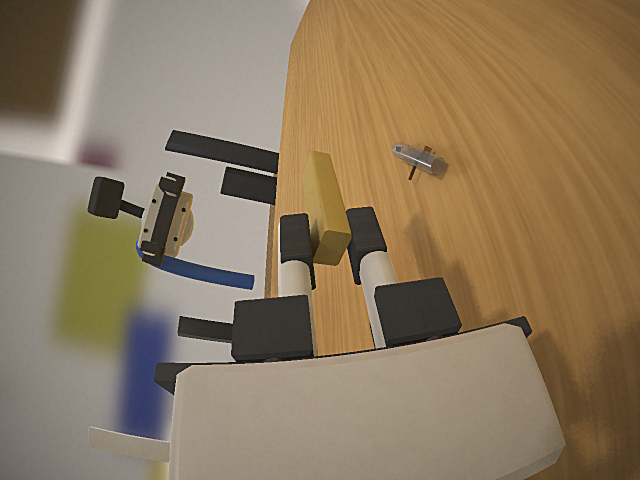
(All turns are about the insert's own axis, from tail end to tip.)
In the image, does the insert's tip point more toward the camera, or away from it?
Away

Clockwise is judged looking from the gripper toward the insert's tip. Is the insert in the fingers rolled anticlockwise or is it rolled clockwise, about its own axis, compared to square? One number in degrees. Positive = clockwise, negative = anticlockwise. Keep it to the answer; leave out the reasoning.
20

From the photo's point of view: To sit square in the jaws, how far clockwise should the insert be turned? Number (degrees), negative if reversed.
-20

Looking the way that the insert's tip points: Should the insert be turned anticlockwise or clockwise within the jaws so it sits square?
Anticlockwise
